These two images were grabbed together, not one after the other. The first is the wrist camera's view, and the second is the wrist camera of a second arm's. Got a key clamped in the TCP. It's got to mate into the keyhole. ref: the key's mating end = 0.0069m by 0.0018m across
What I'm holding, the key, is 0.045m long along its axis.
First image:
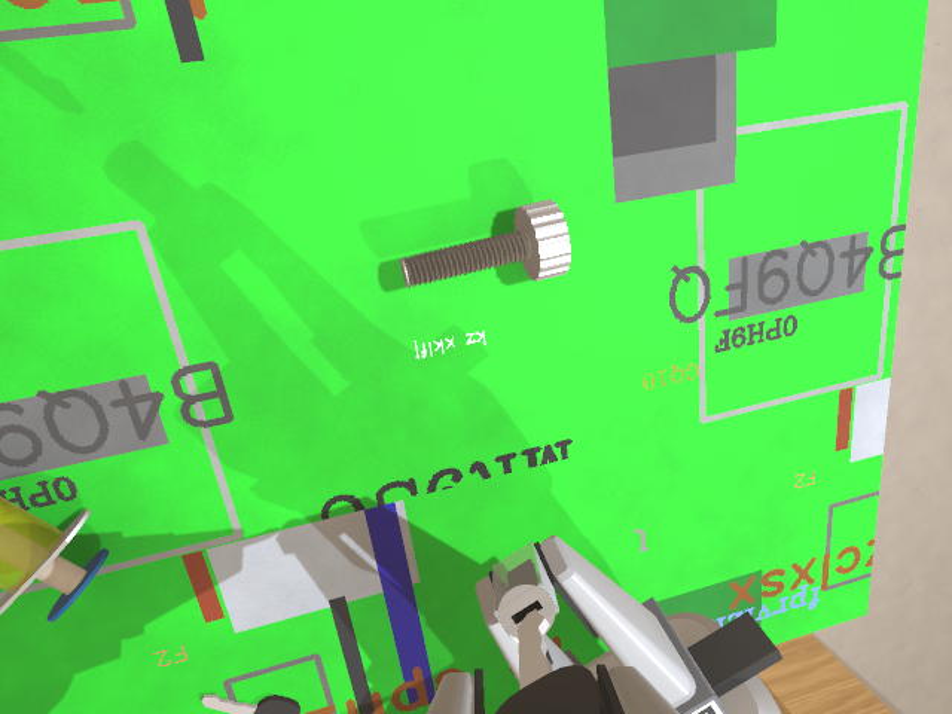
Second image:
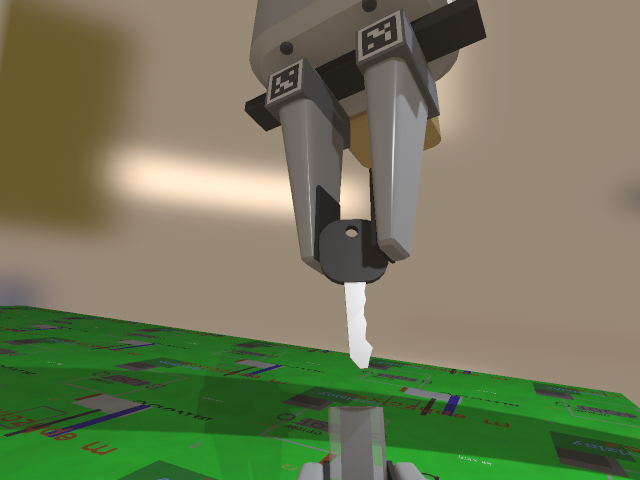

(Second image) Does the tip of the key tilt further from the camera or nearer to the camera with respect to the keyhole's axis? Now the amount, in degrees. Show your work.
Tip at (363, 368)
30 mm back along its center line: (354, 264)
If it were straight, that would be at (358, 264)
The difference has a component of 0.4 px nearer to the camera
At about 1.3 px/mm, that's 0.4 / 1.3 = 0.3 mm
Its rear end leans asin(0.3 / 30) = 1° that way, so its tip points further from the camera
Final answer: 1° further

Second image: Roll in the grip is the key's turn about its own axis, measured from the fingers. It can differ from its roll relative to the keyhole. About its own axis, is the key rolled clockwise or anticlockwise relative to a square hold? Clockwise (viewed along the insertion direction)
anticlockwise

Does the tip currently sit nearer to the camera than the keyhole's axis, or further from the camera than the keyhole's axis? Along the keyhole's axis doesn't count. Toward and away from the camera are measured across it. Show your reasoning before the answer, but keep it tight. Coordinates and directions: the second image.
The second image: tip at (363, 368), keyhole at (354, 408)
The first image: tip at (533, 615), keyhole at (526, 612)
Let g be the gap along the axis, d the offset away from the second image's camera, and s the offset to the right in the second image
s ≈ 2.7 mm
In the second image it looks 9.7 mm out along the axis: 1.0 g - 0.07 d = 9.7
In the first image it looks 0.7 mm out along the axis: 0.44 g - 0.84 d - 0.31 s = 0.7
Solving: g = 9.9 mm, d = 3.4 mm
Final answer: further
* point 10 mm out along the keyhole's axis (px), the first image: (529, 635)
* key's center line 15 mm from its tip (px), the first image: (537, 656)
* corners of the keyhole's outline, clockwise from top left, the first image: (510, 616), (537, 599), (543, 607), (515, 624)
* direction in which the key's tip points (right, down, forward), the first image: [0.05, -0.08, 1.00]
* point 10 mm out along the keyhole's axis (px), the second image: (353, 366)
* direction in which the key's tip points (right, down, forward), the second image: [0.04, 0.90, -0.44]
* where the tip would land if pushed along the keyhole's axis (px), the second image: (365, 409)
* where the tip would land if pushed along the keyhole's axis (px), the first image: (530, 594)
